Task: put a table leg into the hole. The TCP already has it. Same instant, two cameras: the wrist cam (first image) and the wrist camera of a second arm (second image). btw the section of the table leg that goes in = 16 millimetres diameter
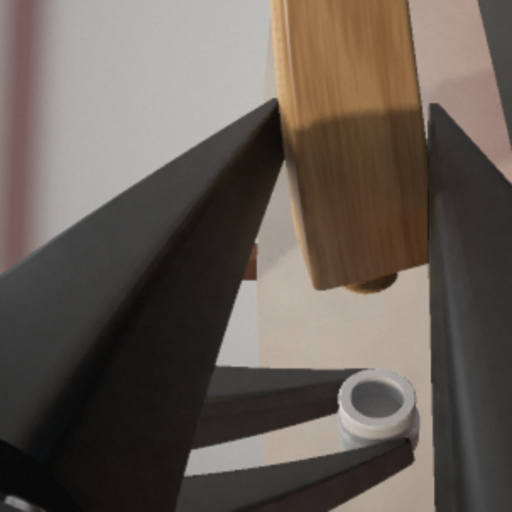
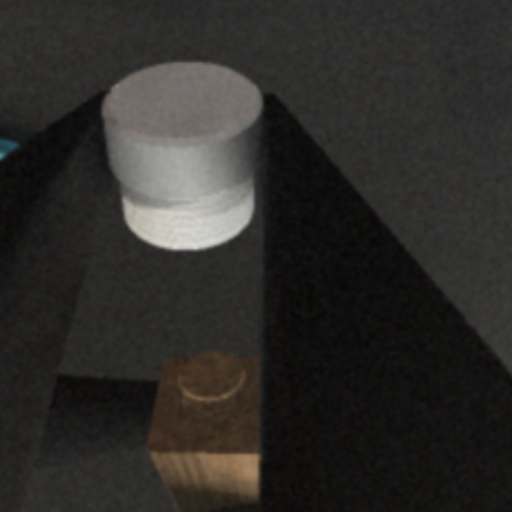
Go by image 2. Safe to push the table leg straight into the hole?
Not yet. Tilt the table leg's back end 5.4° left and 5.2° farther from the camera, pivoting on its tip. Move the table leg 2.0 mm left and 1.1 mm farther from the camera. Then push it straight in.
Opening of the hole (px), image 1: (377, 396)
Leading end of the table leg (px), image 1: (368, 277)
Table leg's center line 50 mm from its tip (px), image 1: (343, 90)
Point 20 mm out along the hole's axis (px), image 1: (375, 356)
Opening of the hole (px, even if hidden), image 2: (188, 207)
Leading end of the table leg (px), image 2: (211, 373)
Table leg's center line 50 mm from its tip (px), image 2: (237, 489)
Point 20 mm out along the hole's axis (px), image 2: (194, 282)
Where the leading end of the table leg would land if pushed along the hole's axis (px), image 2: (200, 210)
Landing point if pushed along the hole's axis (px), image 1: (373, 392)
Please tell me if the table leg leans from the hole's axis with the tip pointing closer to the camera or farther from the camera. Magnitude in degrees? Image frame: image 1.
Closer, 4.8°
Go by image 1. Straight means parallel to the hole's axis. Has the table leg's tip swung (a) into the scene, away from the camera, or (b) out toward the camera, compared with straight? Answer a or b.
b
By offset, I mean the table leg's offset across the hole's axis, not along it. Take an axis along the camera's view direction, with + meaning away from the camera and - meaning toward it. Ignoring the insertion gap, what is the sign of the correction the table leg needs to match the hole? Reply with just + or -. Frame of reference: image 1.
-
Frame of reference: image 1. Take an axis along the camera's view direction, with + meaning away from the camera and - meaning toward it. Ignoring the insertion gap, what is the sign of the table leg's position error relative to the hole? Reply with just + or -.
+
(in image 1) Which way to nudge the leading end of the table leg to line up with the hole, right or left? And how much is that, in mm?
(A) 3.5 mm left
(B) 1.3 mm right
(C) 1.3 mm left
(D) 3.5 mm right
B
